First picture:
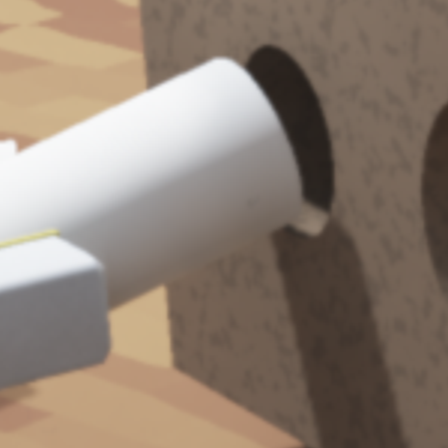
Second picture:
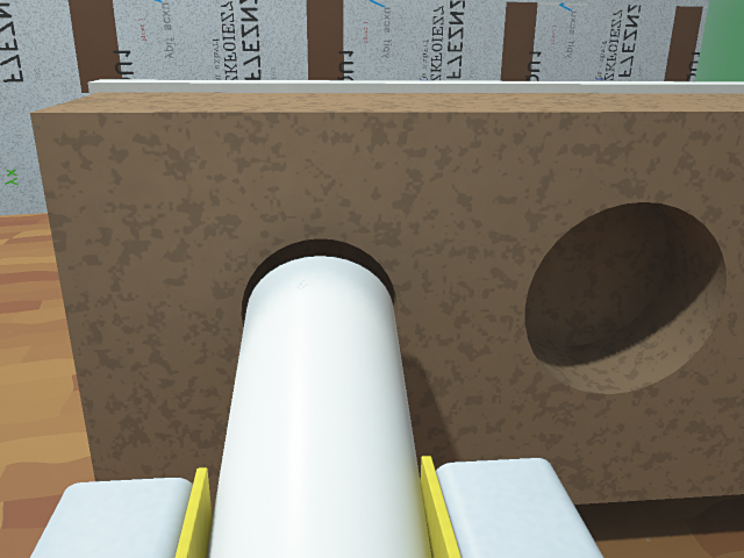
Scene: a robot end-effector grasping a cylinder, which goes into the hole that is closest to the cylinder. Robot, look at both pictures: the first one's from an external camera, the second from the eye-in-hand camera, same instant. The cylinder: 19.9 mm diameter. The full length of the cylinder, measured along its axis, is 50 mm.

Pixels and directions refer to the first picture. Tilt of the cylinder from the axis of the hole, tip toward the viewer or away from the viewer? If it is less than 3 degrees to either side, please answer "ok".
Toward
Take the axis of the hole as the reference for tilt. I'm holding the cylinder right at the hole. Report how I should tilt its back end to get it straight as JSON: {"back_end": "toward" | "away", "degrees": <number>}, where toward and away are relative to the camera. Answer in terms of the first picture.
{"back_end": "toward", "degrees": 5.9}
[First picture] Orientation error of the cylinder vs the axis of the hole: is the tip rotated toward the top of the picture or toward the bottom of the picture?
Up
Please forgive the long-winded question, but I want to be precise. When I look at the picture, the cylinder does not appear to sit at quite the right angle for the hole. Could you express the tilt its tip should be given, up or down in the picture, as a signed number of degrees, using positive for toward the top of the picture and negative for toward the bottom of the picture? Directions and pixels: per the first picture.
-11.9°
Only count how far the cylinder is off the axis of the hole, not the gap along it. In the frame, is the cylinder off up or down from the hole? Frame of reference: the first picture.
up
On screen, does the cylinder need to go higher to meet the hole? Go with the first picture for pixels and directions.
No
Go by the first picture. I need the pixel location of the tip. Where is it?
(254, 141)
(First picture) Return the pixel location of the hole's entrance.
(285, 142)
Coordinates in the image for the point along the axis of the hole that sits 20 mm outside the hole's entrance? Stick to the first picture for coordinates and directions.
(126, 179)
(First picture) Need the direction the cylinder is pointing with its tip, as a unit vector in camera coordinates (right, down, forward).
[0.86, -0.44, 0.28]
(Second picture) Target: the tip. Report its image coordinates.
(320, 318)
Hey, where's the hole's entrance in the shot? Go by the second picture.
(320, 313)
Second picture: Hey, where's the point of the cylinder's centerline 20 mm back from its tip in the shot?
(320, 429)
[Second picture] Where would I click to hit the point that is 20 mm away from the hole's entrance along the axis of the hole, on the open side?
(324, 385)
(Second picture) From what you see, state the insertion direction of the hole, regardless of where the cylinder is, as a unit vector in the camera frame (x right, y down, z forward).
[-0.10, -0.36, 0.93]
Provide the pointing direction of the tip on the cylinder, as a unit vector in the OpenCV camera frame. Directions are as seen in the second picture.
[-0.06, -0.56, 0.83]
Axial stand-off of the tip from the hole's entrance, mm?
4 mm
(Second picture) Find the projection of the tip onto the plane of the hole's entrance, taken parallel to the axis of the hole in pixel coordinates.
(320, 307)
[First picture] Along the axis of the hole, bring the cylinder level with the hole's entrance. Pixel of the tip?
(285, 134)
